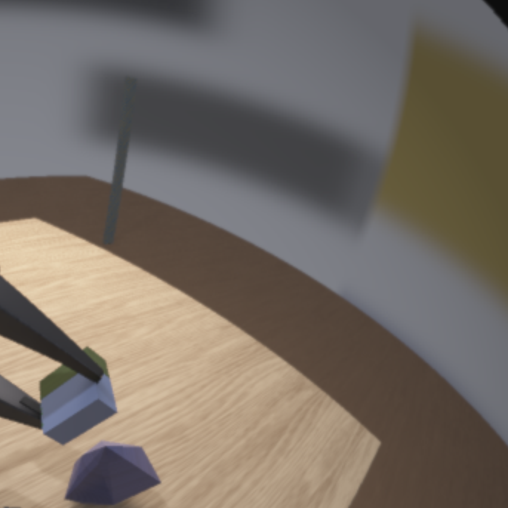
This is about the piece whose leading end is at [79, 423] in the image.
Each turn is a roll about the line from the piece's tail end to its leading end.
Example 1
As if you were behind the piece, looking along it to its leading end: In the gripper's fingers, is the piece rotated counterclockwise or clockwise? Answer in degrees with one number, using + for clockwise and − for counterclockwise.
-30

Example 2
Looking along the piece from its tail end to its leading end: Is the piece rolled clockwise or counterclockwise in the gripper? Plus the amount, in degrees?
counterclockwise, 30°

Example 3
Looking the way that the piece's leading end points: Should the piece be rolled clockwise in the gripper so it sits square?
yes
